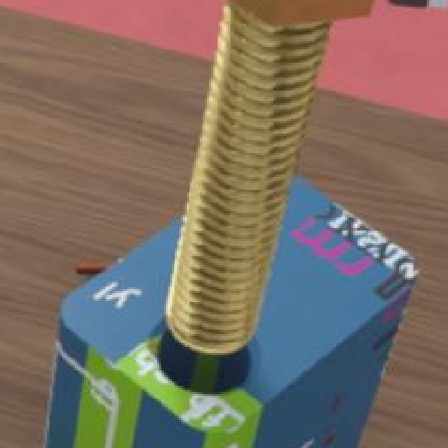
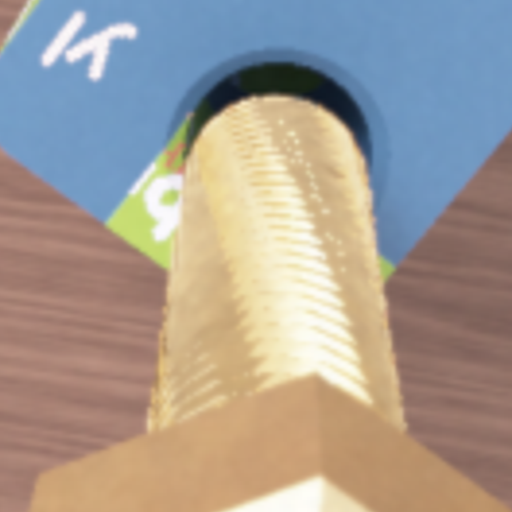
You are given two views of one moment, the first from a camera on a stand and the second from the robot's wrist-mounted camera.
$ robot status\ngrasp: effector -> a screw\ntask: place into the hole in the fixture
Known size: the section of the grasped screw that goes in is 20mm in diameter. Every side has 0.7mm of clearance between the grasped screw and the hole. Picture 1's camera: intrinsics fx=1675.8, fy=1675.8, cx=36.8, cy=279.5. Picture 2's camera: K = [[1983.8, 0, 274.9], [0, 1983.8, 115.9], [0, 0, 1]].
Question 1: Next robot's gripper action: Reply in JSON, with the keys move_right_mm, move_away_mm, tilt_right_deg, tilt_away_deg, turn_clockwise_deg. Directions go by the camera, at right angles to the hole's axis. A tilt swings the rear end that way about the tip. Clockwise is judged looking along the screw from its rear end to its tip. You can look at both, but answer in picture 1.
{"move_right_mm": 0.3, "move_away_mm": -0.3, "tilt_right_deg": 0, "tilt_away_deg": 0, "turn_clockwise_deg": 0}
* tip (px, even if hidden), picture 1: (210, 322)
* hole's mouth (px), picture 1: (205, 351)
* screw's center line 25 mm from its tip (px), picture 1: (227, 242)
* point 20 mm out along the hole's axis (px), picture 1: (218, 290)
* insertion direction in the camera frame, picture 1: [-0.07, 0.68, 0.73]
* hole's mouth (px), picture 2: (277, 158)
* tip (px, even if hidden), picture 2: (275, 180)
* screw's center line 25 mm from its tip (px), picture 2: (275, 257)
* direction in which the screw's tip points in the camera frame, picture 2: [0.00, -0.27, 0.96]
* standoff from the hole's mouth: 9.2 mm
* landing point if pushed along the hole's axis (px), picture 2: (275, 155)
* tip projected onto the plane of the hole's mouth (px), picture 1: (203, 350)

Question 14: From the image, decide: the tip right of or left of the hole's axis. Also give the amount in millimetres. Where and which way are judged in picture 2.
0.3 mm left
